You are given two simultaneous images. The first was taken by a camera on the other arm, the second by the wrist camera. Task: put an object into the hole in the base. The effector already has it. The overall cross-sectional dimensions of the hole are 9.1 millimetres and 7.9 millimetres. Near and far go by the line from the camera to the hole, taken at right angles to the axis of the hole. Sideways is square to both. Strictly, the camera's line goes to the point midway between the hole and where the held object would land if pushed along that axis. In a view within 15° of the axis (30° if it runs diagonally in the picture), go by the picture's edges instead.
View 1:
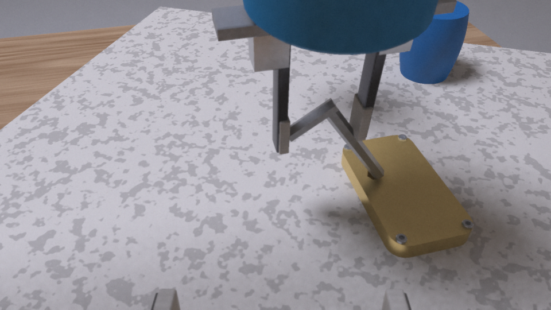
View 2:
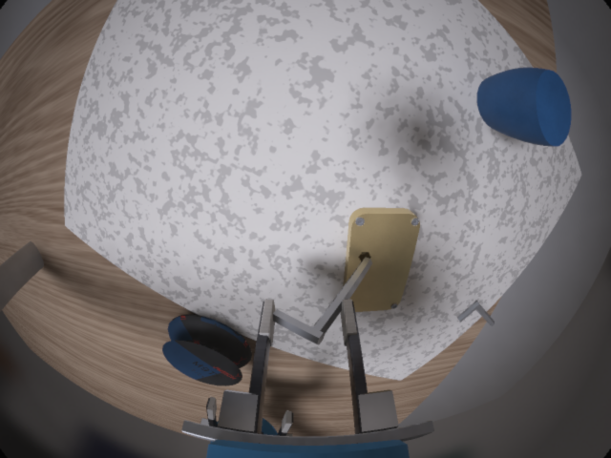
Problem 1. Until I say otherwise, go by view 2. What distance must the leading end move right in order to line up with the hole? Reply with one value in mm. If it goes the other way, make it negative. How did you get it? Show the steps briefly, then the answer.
Leading end at (367, 261), hole at (364, 257)
Gap along the axis ≈ 2.1 mm
Pushed straight in, it lands at (367, 259)
Its miss has a component of 1.3 px right
Scale that way ≈ 1.34 px/mm
Offset = 1.3 / 1.34 = 1.0 mm
Answer: -1.0
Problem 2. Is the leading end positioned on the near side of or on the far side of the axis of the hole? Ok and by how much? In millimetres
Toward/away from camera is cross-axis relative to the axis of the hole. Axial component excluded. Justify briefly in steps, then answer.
View 2: leading end at (367, 261), hole at (364, 257)
View 1: leading end at (379, 174), hole at (373, 174)
Let g be the gap along the axis, d the offset away from view 2's camera, and s the offset to the right in view 2
s ≈ 1.0 mm
In view 2 it looks 3.7 mm out along the axis: 0.58 g + 0.81 d = 3.7
In view 1 it looks 0.9 mm out along the axis: 0.73 g - 0.39 d + 0.56 s = 0.9
Solving: g = 2.1 mm, d = 3.1 mm
Answer: Far side, 3.1 mm
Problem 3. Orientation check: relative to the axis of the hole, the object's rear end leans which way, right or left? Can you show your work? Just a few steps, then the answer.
Leading end at (367, 261)
50 mm back along its center line: (336, 306)
If it were straight, that would be at (385, 309)
The difference has a component of 45.2 px left
At about 1.73 px/mm, that's 45.2 / 1.73 = 26.1 mm
Its rear end leans asin(26.1 / 50) = 31° that way, so its leading end points right
Answer: Left
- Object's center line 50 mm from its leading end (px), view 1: (347, 133)
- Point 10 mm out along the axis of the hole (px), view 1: (376, 163)
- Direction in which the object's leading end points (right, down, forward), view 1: [0.53, 0.49, 0.69]
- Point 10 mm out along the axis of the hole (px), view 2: (367, 264)
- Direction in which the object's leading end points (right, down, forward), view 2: [0.55, -0.43, 0.72]
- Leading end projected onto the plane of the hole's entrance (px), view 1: (378, 176)
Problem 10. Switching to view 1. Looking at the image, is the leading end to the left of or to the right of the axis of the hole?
Right
